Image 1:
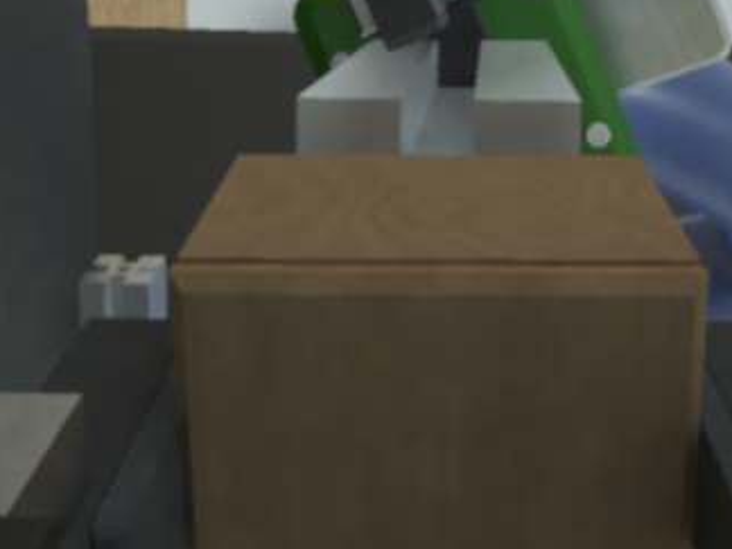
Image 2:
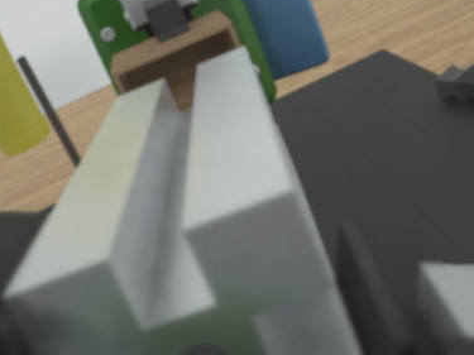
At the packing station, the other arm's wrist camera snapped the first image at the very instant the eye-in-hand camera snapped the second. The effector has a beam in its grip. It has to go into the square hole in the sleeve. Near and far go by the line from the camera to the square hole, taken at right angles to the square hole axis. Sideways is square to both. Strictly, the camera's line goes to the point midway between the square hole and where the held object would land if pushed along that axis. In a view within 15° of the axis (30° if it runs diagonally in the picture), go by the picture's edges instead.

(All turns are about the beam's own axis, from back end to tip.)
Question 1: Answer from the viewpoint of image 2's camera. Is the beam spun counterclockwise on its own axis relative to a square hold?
yes
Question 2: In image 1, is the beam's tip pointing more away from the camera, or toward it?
toward
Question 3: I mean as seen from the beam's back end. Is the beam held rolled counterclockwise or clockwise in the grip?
counterclockwise
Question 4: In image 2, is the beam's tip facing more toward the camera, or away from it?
away
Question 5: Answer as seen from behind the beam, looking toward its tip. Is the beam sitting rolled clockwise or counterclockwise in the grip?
counterclockwise
